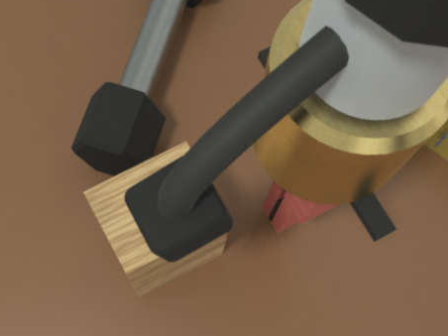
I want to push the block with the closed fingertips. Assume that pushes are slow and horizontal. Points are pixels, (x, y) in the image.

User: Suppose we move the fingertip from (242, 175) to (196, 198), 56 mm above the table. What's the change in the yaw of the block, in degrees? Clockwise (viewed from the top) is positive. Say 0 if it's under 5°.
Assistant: 0
